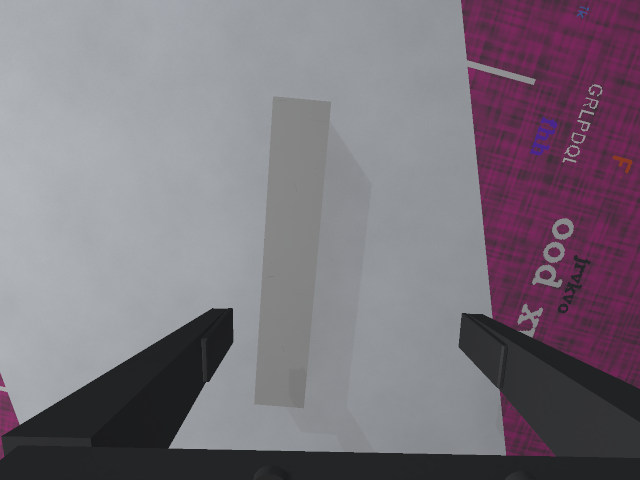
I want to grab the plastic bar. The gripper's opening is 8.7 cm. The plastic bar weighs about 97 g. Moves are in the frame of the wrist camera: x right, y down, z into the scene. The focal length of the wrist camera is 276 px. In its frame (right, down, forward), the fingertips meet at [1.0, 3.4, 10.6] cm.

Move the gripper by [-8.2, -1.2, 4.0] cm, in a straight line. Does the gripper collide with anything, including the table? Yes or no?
Yes

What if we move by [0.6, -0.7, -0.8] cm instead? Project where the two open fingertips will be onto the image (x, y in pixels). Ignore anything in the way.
[243, 313] and [488, 318]

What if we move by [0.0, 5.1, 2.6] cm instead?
[250, 414] and [432, 418]

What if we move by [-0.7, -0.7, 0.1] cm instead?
[216, 307] and [439, 311]

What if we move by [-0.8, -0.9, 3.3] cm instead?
[238, 286] and [410, 289]
